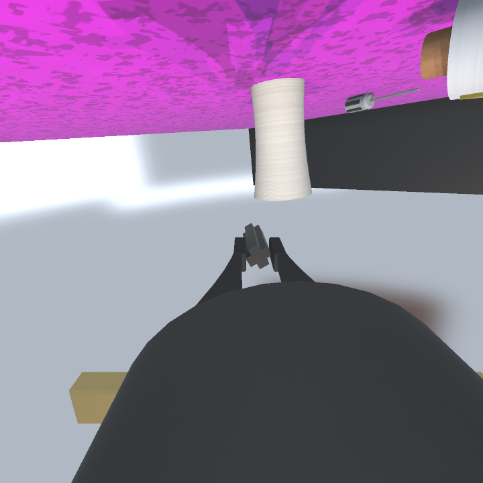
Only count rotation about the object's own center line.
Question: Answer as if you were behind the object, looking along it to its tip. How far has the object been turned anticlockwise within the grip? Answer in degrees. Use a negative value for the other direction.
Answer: 31
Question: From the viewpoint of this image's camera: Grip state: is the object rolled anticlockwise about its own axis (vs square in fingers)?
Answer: yes
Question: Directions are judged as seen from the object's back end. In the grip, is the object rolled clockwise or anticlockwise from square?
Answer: anticlockwise
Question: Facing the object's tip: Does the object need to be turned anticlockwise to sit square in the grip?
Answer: yes
